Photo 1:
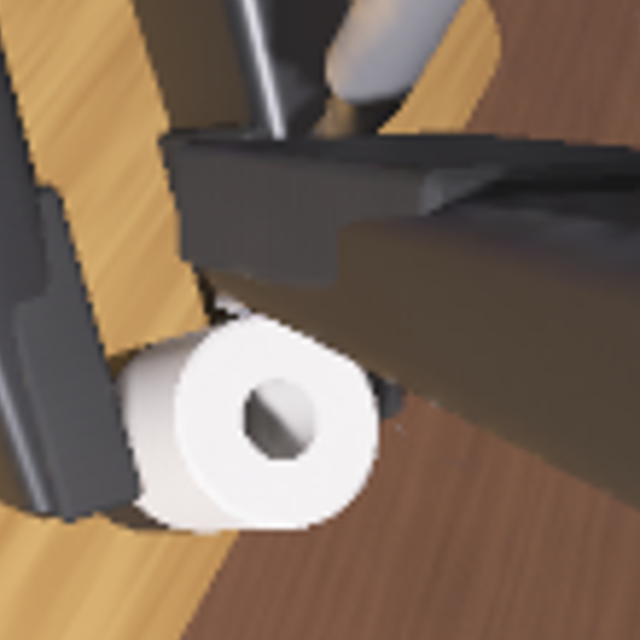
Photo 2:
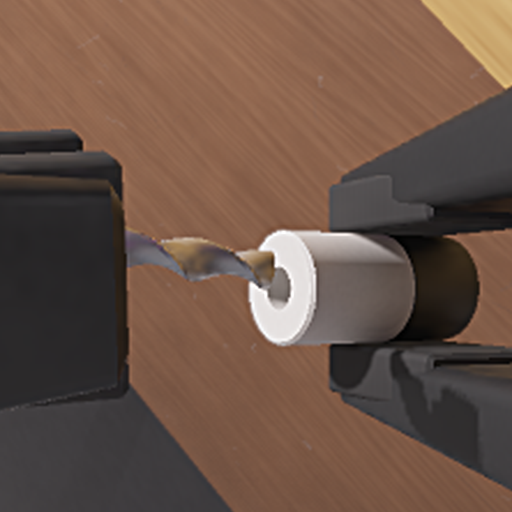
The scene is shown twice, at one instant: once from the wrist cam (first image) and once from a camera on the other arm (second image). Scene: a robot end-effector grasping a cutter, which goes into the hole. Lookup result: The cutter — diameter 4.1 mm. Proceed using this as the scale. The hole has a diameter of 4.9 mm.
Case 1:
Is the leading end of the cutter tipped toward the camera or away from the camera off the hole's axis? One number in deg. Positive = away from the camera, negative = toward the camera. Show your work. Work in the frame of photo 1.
Leading end at (250, 295)
30 mm back along its center line: (376, 60)
If it were straight, that would be at (500, 219)
The difference has a component of 62.0 px toward the camera
At about 20.47 px/mm, that's 62.0 / 20.47 = 3.0 mm
Its rear end leans asin(3.0 / 30) = 6° that way, so its leading end points away from the camera
Answer: 6
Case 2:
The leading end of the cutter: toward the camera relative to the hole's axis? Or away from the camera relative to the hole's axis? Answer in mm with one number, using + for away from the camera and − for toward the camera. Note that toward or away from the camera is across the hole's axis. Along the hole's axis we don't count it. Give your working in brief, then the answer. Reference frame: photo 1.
Photo 1: leading end at (250, 295), hole at (279, 419)
Photo 2: leading end at (268, 270), hole at (278, 288)
Let g be the gap along the axis, d the offset away from photo 1's camera, and s the offset downward in photo 1
s ≈ -7.4 mm
In photo 1 it looks -0.2 mm out along the axis: 0.38 g + 0.92 d + 0.06 s = -0.2
In photo 2 it looks 1.1 mm out along the axis: 0.83 g + 0.05 d + 0.56 s = 1.1
Solving: g = 6.5 mm, d = -2.4 mm
Answer: -2.4
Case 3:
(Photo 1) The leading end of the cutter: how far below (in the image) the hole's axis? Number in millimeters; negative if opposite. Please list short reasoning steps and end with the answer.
Leading end at (250, 295), hole at (279, 419)
Gap along the axis ≈ 6.4 mm
Pushed straight in, it lands at (210, 307)
Its miss has a component of 124.5 px up in the image
Scale that way ≈ 16.86 px/mm
Offset = 124.5 / 16.86 = 7.4 mm
Answer: -7.4
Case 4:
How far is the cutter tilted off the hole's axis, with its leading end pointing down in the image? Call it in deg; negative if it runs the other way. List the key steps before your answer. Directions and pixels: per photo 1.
Leading end at (250, 295)
30 mm back along its center line: (376, 60)
If it were straight, that would be at (500, 219)
The difference has a component of 184.0 px up in the image
At about 22.17 px/mm, that's 184.0 / 22.17 = 8.3 mm
Its rear end leans asin(8.3 / 30) = 16° that way, so its leading end points down in the image
Answer: 16
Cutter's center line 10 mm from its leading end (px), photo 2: (199, 260)
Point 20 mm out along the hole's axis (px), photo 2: (115, 288)
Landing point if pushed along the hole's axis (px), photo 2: (319, 271)
